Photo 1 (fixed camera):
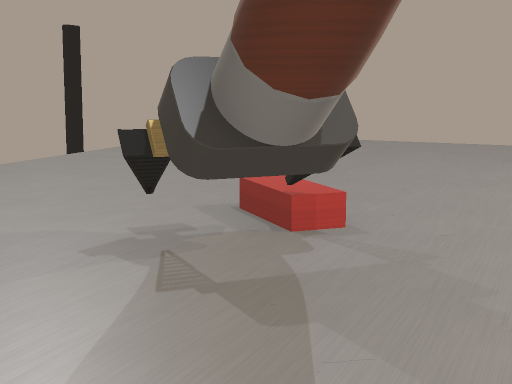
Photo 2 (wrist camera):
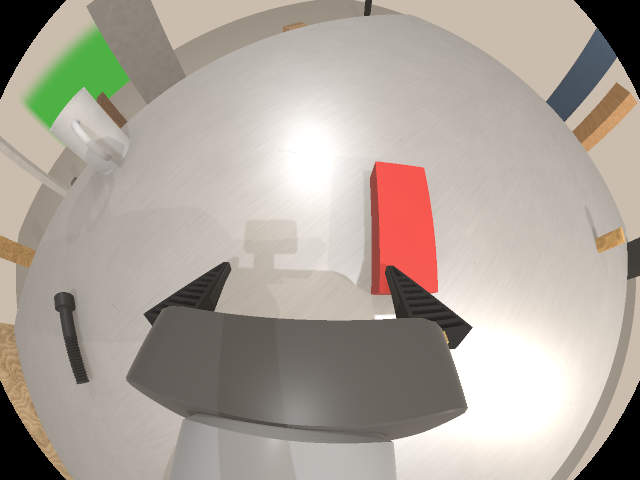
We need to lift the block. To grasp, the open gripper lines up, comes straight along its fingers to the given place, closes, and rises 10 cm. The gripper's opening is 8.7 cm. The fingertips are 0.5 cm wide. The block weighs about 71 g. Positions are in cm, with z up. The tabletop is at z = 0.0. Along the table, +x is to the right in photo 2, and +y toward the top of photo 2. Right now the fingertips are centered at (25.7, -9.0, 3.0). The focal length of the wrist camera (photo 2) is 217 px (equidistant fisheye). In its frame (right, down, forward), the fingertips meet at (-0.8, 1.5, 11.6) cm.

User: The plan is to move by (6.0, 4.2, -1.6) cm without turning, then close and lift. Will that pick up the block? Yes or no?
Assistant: Yes

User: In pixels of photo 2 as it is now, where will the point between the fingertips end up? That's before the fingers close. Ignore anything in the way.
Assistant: (396, 210)

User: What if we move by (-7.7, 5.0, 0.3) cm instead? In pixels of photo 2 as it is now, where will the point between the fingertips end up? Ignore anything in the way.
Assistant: (195, 191)

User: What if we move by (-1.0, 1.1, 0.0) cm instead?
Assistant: (288, 249)

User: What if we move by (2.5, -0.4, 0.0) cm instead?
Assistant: (352, 275)
